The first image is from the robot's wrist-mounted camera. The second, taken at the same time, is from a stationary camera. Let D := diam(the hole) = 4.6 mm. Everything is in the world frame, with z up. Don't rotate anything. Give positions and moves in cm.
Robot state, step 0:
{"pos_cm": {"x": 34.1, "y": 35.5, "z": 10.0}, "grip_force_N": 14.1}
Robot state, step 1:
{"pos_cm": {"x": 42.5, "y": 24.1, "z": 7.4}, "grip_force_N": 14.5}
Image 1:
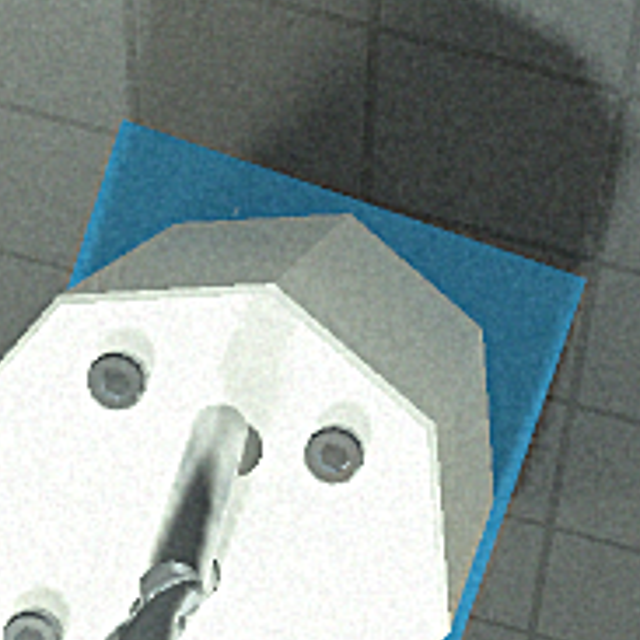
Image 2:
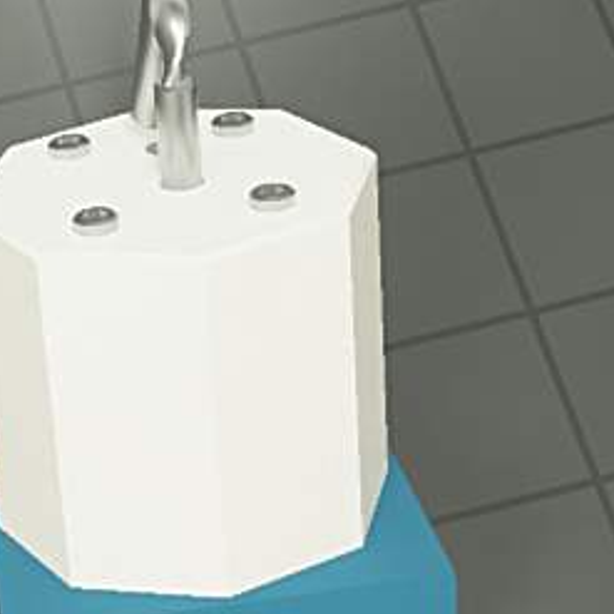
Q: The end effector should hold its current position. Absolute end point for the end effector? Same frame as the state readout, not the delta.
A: {"x": 42.5, "y": 24.1, "z": 7.4}
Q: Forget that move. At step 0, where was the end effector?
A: {"x": 34.1, "y": 35.5, "z": 10.0}
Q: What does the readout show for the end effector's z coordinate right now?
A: 7.4 cm
